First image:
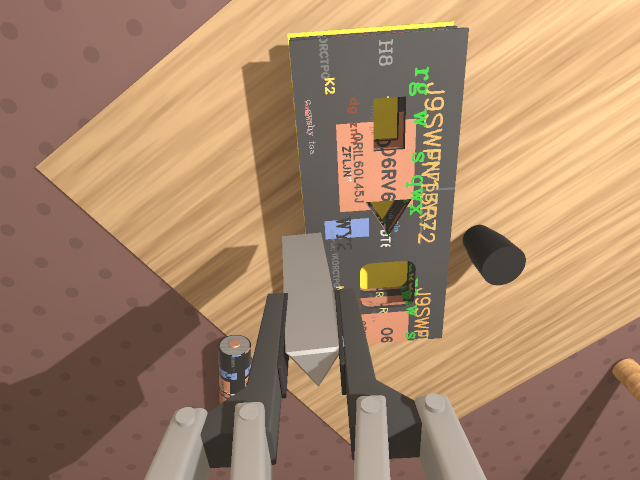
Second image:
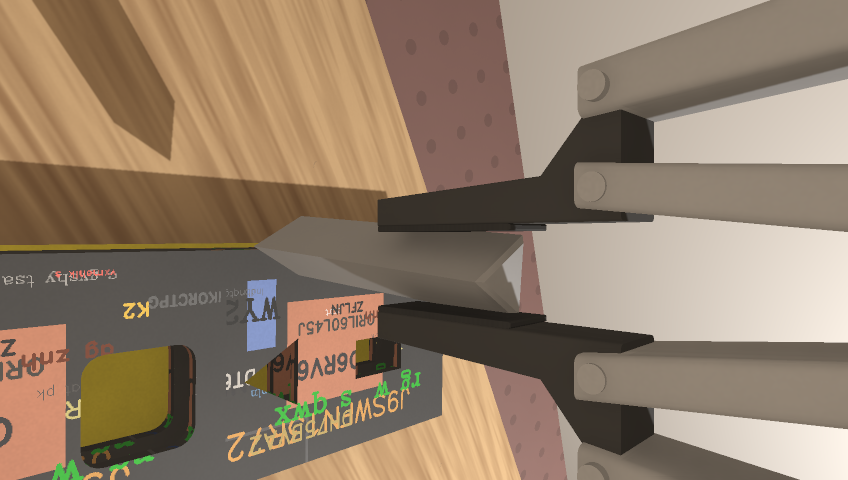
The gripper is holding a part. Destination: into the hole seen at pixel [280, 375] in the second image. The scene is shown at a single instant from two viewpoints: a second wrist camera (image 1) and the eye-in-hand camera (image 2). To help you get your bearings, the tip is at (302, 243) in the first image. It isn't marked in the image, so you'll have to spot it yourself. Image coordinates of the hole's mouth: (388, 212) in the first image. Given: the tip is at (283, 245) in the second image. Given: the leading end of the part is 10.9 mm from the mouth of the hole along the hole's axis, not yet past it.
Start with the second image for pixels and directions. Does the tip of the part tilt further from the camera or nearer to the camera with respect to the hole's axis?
nearer
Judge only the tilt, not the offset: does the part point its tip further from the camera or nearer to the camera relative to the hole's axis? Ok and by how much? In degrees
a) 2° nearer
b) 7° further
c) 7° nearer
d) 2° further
a
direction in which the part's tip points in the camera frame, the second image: [-0.74, -0.08, 0.67]
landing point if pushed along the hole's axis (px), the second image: (262, 244)
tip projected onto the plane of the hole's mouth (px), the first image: (302, 231)
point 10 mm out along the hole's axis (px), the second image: (299, 381)
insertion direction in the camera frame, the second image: [-0.73, -0.02, 0.69]
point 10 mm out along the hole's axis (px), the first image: (392, 222)
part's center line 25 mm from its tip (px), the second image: (340, 254)
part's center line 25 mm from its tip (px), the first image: (305, 273)
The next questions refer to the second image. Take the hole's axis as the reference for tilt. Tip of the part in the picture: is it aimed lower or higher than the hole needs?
higher
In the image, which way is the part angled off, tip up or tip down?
Tip up
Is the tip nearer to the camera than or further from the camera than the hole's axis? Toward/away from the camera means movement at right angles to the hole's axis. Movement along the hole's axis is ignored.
nearer
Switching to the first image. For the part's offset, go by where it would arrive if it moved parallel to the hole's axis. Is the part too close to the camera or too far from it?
Too far
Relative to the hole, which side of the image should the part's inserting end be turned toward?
Right
